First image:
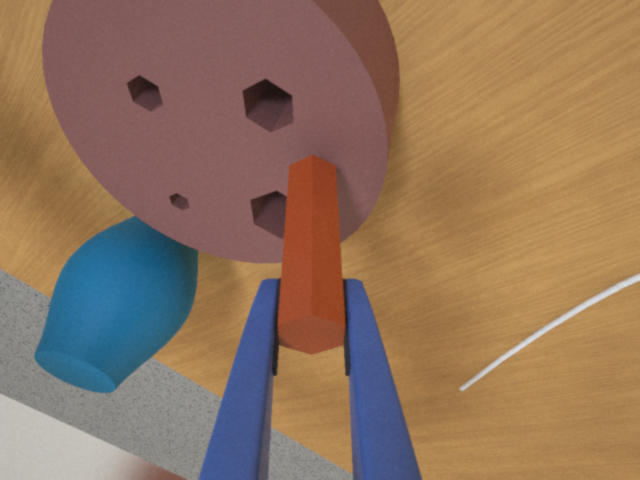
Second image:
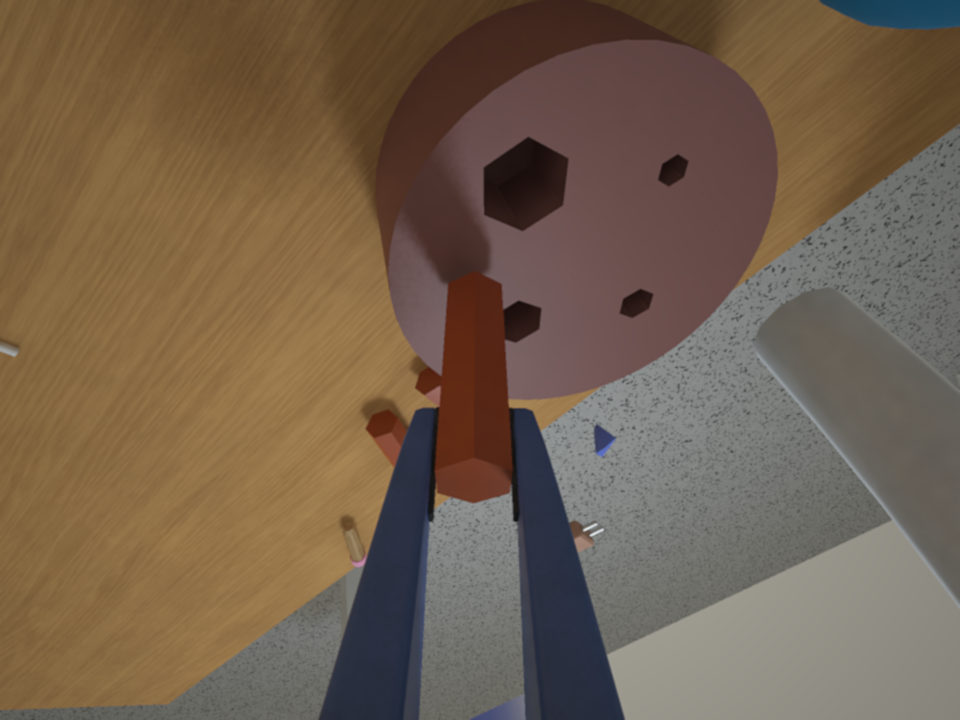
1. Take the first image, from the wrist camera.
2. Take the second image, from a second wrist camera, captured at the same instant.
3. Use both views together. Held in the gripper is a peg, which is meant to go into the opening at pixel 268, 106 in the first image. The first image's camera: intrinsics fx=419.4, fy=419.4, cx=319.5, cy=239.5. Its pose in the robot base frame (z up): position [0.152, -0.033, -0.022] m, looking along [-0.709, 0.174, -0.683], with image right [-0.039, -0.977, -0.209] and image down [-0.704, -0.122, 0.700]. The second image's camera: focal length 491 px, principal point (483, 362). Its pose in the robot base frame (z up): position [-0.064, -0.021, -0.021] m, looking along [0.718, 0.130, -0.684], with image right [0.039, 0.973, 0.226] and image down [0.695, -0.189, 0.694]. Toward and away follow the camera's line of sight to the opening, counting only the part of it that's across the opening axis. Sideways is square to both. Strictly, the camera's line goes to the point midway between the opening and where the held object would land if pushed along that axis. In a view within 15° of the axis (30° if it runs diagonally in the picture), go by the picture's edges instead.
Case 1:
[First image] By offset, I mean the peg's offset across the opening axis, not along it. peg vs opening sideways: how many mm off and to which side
28.0 mm, right
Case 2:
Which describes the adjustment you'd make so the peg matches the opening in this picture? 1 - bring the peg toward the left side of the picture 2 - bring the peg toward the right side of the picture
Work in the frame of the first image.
1
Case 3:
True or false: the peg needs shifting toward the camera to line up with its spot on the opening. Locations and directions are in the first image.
True
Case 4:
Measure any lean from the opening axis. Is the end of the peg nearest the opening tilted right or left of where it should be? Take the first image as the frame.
left
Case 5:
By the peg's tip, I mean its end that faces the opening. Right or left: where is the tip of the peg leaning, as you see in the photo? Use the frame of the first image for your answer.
left
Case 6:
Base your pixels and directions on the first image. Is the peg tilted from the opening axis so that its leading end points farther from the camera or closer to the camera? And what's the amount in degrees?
farther, 5°
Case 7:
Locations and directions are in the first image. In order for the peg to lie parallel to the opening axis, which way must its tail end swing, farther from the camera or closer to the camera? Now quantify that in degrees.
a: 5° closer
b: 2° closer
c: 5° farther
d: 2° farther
c
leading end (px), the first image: (312, 176)
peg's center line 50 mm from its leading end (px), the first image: (311, 267)
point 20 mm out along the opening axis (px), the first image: (252, 133)
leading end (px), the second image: (474, 296)
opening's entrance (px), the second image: (517, 322)
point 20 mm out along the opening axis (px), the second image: (531, 355)
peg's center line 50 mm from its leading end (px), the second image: (474, 403)
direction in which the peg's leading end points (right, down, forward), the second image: [-0.01, -0.71, 0.70]
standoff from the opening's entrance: 9.4 mm
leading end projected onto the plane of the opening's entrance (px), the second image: (469, 280)
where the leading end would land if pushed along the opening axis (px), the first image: (317, 163)
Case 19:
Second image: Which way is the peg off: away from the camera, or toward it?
toward
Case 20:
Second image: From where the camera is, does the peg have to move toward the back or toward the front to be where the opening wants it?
back
